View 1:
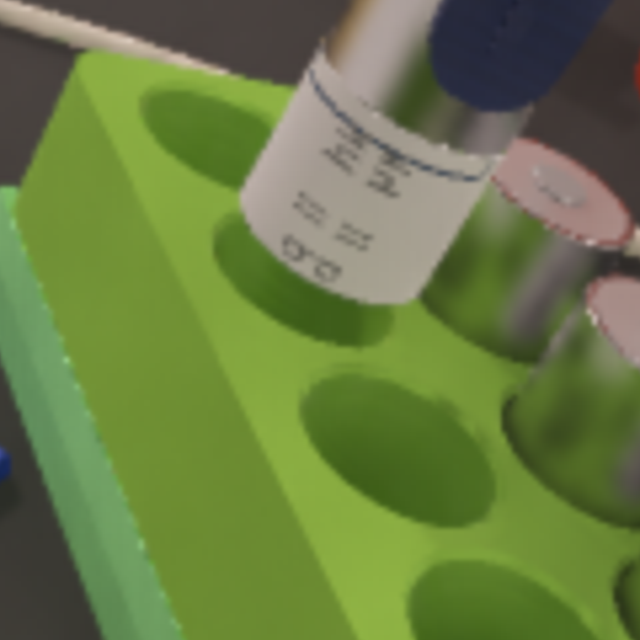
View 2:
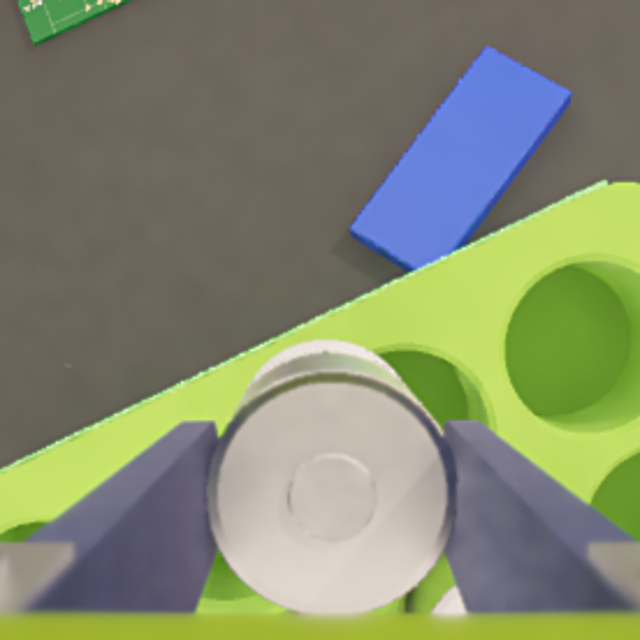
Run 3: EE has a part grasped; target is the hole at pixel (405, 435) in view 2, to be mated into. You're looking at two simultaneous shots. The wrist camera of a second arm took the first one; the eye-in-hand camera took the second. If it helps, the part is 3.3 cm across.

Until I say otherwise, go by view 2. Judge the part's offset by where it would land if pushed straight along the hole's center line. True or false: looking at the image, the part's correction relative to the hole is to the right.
True
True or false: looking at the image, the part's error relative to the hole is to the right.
False
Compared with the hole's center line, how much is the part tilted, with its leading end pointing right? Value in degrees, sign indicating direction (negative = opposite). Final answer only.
-1.0
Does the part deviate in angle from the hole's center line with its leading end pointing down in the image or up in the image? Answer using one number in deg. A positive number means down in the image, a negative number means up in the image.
-1.2
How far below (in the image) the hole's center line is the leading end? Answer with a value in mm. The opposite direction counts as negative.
-3.6
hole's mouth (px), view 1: (308, 275)
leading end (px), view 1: (332, 239)
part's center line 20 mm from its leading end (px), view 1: (390, 140)
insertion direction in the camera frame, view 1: [-0.40, 0.79, 0.46]
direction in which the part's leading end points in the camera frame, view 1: [-0.42, 0.79, 0.44]
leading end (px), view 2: (326, 428)
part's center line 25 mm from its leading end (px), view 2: (328, 451)
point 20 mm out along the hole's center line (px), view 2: (412, 450)
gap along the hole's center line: 17.1 mm
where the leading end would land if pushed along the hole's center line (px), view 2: (326, 418)
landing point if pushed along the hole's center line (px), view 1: (286, 318)
